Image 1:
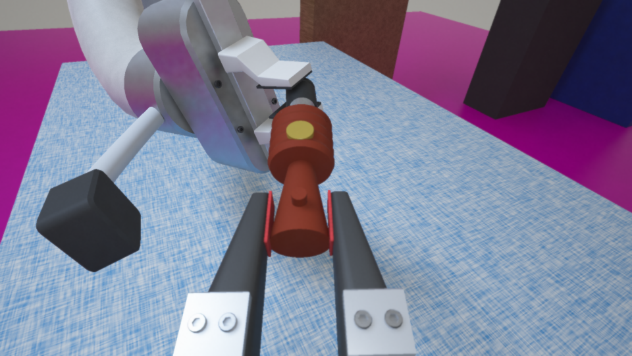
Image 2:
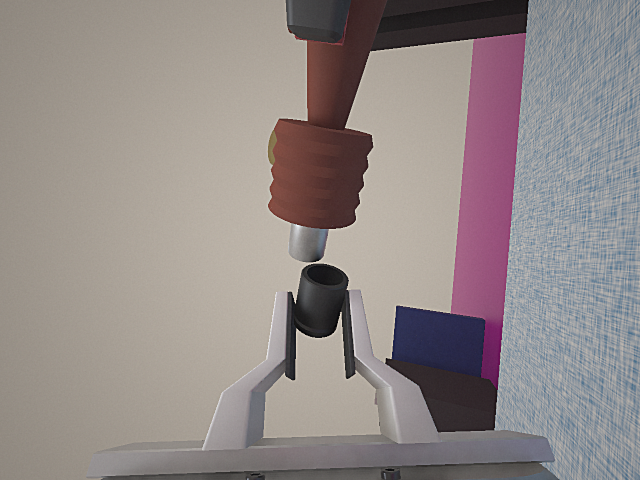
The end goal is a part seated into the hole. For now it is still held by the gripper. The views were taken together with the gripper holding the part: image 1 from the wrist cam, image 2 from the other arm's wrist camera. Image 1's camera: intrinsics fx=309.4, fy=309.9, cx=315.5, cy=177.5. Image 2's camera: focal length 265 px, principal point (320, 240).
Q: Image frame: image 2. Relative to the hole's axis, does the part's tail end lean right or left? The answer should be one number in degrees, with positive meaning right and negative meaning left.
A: -1
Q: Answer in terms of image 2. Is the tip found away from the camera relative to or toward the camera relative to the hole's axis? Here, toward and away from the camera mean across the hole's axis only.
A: away
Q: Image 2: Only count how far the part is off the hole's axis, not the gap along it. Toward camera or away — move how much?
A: 1.2 mm toward the camera.
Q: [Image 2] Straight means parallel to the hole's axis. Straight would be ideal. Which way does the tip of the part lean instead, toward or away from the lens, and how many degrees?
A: Away from the lens, 4°
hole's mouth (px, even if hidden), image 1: (302, 112)
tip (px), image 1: (302, 107)
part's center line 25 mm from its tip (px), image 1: (301, 139)
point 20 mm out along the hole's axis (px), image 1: (304, 136)
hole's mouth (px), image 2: (325, 274)
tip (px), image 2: (305, 253)
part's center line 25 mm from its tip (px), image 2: (316, 188)
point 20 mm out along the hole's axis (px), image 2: (336, 226)
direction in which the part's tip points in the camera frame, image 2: [-0.16, 0.88, 0.44]
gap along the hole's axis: 6.8 mm
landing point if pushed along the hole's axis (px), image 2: (303, 268)
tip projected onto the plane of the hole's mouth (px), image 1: (301, 100)
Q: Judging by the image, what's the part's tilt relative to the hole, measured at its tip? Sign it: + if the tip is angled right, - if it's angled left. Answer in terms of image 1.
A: 4°
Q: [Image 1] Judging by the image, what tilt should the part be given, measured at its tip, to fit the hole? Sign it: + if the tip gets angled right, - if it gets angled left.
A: -4°
